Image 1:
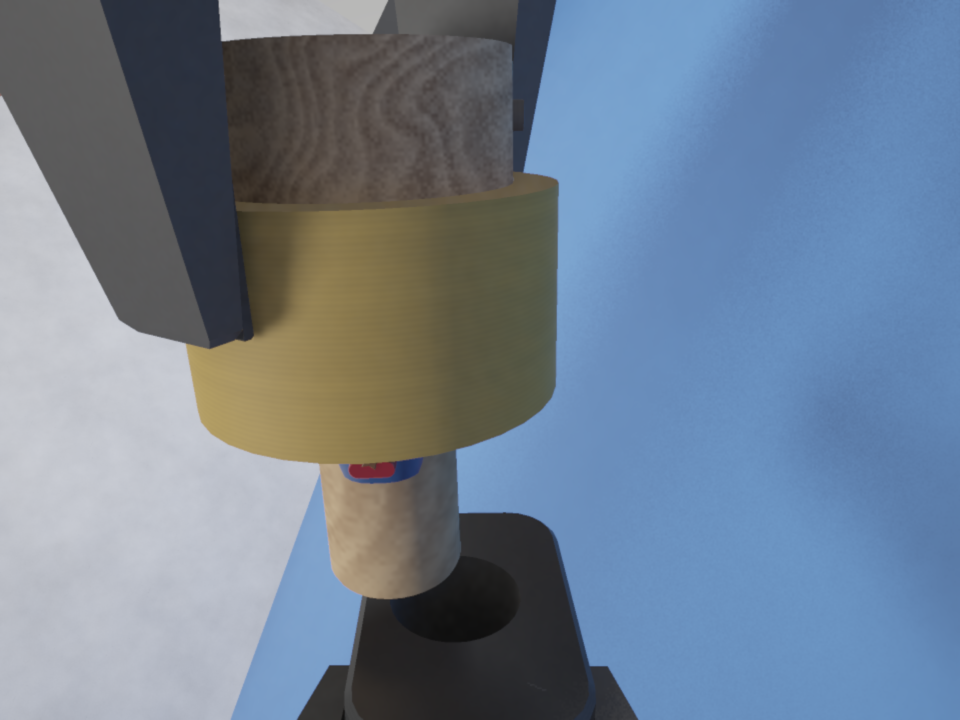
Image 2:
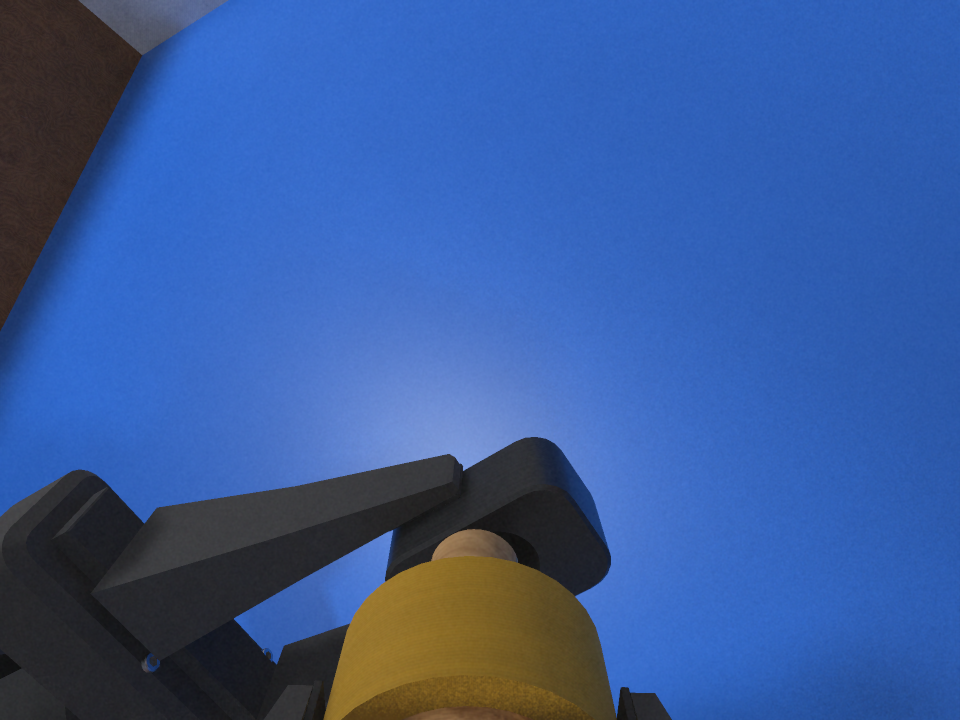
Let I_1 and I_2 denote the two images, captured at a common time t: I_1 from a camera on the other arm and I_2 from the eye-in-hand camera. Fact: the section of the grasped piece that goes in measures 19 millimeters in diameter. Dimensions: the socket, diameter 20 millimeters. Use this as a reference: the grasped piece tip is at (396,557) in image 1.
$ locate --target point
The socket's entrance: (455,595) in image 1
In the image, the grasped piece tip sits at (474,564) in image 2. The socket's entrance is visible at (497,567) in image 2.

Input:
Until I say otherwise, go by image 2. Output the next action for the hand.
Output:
Move the grasped piece 5.1 mm to the right and 7.1 mm further from the camera. Then slide it straight in.
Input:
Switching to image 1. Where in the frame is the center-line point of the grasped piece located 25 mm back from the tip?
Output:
(384,403)
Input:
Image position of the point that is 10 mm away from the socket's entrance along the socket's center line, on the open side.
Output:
(455,539)
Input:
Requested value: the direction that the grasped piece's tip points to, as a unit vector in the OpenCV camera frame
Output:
[0.03, 0.94, 0.34]
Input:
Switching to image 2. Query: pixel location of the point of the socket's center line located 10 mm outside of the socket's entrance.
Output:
(499,597)
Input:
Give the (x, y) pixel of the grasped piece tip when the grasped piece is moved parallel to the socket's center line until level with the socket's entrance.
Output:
(474,542)
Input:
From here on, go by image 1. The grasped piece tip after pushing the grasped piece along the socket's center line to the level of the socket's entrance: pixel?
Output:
(398,599)
